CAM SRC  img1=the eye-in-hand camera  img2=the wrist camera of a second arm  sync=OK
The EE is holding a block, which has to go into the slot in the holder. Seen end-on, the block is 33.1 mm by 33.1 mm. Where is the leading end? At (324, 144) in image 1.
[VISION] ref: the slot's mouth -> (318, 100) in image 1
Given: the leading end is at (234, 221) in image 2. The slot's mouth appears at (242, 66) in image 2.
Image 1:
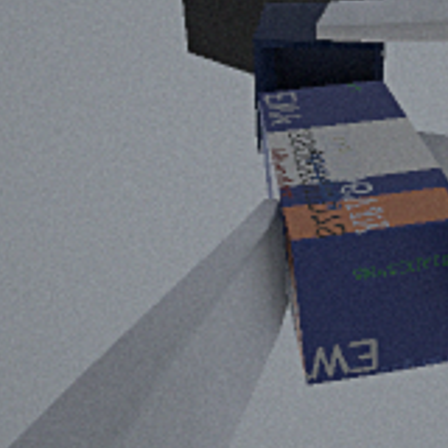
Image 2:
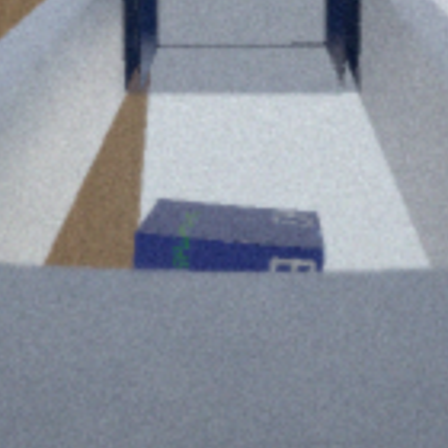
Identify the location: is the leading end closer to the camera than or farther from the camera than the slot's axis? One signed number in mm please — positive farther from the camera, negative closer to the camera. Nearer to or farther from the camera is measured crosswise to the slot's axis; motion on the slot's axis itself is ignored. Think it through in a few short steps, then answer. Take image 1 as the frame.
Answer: Image 1: leading end at (324, 144), slot at (318, 100)
Image 2: leading end at (234, 221), slot at (242, 66)
Let g be the gap along the axis, d the offset away from image 1's camera, and s the offset to the right in image 1
s ≈ 3.2 mm
In image 1 it looks 11.4 mm out along the axis: 0.44 g + 0.9 d - 0.01 s = 11.4
In image 2 it looks 29.9 mm out along the axis: 0.97 g - 0.03 d + 0.24 s = 29.9
Solving: g = 30.0 mm, d = -2.0 mm
=> -2.0
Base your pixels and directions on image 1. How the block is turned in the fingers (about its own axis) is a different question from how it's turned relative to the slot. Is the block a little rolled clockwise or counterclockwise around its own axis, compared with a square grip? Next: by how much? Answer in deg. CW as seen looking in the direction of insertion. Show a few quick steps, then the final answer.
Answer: Across its leading end, its midline runs from (263, 151) to (384, 137)
Square in the fingers, that would run from (263, 151) to (384, 137)
So it's rolled about 0°
=> 0°
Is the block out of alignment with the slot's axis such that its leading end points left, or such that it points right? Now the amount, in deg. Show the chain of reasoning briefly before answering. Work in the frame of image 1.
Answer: Leading end at (324, 144)
50 mm back along its center line: (360, 238)
If it were straight, that would be at (313, 257)
The difference has a component of 44.1 px right
At about 4.65 px/mm, that's 44.1 / 4.65 = 9.5 mm
Its back end leans asin(9.5 / 50) = 11° that way, so its leading end points left
=> 11° left
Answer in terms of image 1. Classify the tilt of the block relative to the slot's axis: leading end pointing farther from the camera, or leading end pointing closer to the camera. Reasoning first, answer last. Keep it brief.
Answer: Leading end at (324, 144)
50 mm back along its center line: (360, 238)
If it were straight, that would be at (313, 257)
The difference has a component of 20.3 px closer to the camera
At about 3.73 px/mm, that's 20.3 / 3.73 = 5.4 mm
Its back end leans asin(5.4 / 50) = 6° that way, so its leading end points farther from the camera
=> farther
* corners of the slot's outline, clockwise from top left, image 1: (260, 47), (376, 49), (373, 150), (265, 148)
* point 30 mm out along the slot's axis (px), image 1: (312, 149)
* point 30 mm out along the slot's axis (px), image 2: (243, 214)
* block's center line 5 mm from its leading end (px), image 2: (232, 246)
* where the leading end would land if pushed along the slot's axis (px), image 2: (233, 71)
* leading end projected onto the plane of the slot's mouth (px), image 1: (329, 95)
